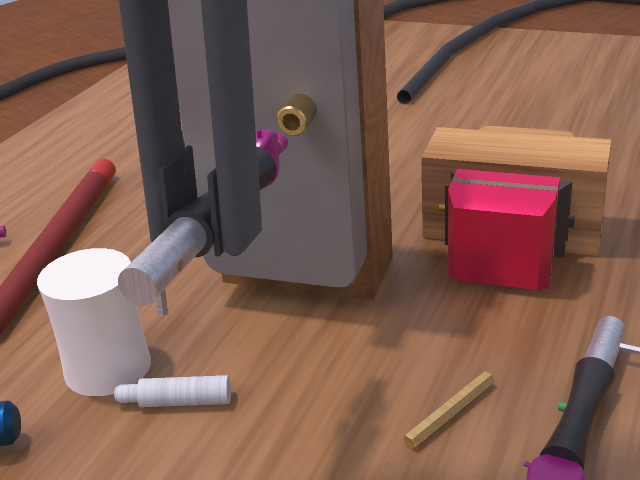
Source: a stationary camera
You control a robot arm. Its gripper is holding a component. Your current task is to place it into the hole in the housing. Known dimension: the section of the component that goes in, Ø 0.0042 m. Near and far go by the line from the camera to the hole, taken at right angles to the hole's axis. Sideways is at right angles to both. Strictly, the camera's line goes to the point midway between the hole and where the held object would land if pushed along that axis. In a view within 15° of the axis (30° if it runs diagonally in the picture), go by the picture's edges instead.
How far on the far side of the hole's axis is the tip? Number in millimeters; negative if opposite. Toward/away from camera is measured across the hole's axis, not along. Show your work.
Tip at (280, 141), hole at (291, 122)
Gap along the axis ≈ 12.4 mm
Pushed straight in, it lands at (296, 120)
Its miss has a component of 4.7 px to the near side
Scale that way ≈ 3.38 px/mm
Offset = 4.7 / 3.38 = 1.4 mm
Answer: -1.4
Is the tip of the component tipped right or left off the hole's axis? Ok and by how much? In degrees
right, 3°
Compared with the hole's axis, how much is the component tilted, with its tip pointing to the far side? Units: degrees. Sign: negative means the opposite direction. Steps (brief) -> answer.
Tip at (280, 141)
50 mm back along its center line: (190, 232)
If it were straight, that would be at (196, 250)
The difference has a component of 9.9 px to the near side
At about 3.84 px/mm, that's 9.9 / 3.84 = 2.6 mm
Its tail end leans asin(2.6 / 50) = 3° that way, so its tip points to the far side
Answer: 3
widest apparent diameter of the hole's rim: 19 px
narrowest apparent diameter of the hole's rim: 16 px
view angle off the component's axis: 30°
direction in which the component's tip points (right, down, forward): [0.32, -0.45, 0.84]
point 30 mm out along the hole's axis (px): (248, 176)
